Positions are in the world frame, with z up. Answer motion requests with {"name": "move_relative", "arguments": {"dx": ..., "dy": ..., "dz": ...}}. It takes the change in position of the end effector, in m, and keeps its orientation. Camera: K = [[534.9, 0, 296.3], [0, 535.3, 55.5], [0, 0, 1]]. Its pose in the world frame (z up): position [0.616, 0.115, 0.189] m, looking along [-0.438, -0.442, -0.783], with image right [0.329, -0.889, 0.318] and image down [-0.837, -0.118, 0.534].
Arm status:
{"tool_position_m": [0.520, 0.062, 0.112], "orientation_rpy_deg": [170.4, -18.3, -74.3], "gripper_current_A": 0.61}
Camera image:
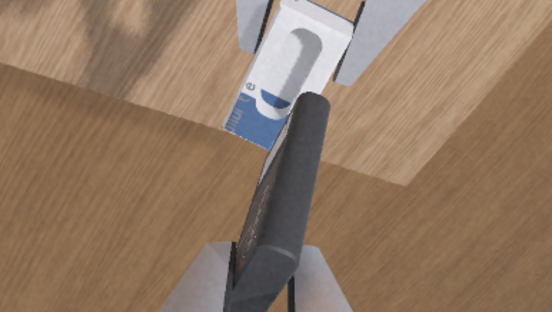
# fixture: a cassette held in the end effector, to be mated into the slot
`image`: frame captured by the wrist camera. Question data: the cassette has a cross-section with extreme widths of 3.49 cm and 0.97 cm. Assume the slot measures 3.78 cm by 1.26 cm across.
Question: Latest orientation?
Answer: [170.4, -18.3, -74.3]
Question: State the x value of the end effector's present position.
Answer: 0.520 m
